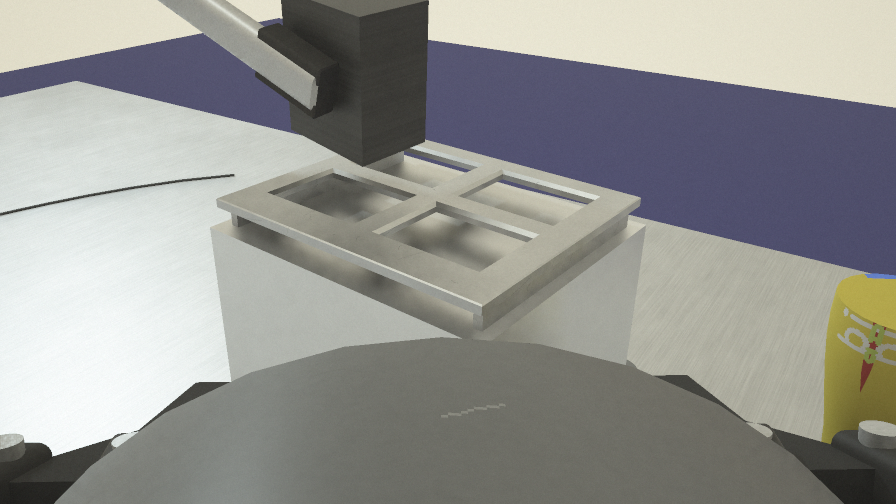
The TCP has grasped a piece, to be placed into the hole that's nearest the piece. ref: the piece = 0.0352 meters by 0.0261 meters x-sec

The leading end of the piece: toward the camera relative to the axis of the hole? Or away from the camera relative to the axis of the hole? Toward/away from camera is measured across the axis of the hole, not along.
Away

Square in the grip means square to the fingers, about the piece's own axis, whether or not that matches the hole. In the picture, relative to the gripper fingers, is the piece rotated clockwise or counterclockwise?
It's rotated clockwise.

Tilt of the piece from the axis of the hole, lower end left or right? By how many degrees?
0.6 degrees left

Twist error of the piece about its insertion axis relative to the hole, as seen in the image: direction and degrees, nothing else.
clockwise 5.6°

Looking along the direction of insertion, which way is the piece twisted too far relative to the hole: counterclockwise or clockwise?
clockwise

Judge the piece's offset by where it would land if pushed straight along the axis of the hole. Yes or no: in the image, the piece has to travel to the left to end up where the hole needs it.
Yes

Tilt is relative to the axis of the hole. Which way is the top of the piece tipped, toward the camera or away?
toward
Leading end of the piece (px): (357, 135)
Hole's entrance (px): (342, 193)
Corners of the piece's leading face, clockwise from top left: (291, 129), (353, 108), (425, 142), (362, 167)
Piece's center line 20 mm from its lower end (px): (356, 76)
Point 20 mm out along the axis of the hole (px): (339, 134)
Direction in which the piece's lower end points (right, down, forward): [-0.04, 0.83, 0.55]
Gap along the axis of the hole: 17.6 mm
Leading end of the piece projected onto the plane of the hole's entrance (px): (359, 186)
